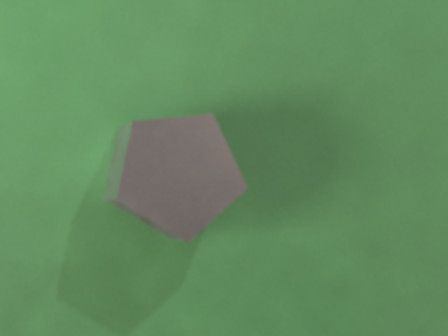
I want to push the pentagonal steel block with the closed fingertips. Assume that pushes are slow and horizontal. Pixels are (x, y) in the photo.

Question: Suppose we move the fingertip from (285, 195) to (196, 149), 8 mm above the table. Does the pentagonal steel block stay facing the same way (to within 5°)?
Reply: No.
